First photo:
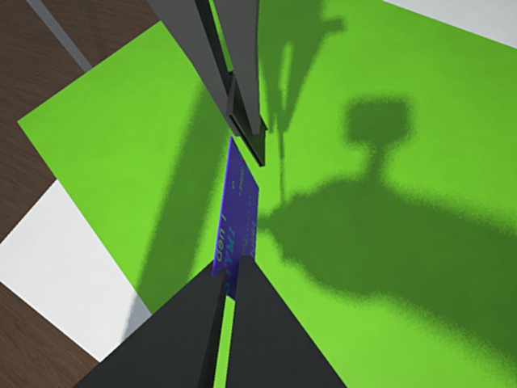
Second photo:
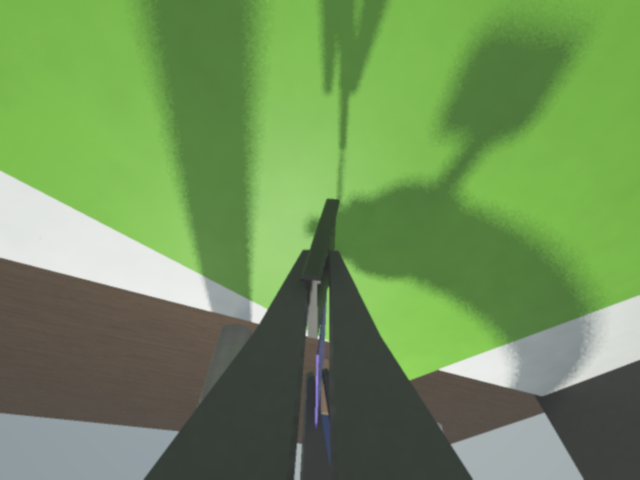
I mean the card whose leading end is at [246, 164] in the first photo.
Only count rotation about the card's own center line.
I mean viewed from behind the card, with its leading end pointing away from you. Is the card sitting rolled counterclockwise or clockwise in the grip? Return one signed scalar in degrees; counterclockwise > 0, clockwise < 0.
19

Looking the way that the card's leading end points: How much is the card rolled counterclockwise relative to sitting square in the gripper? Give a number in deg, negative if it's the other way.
19

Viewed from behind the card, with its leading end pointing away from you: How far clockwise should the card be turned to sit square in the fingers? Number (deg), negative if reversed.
19

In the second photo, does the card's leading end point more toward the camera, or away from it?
Toward
